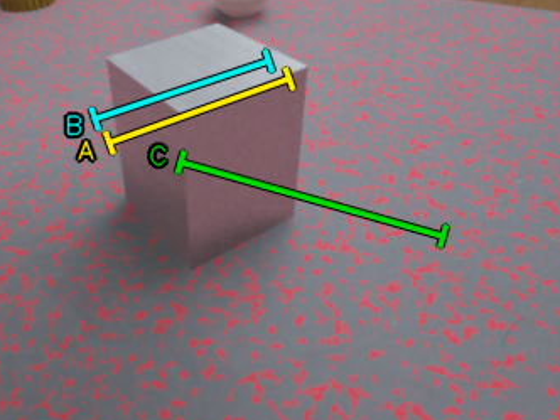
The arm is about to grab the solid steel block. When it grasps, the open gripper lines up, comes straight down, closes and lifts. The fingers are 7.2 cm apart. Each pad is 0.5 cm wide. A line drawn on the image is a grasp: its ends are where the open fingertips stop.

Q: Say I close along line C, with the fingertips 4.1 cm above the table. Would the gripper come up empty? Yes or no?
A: Yes
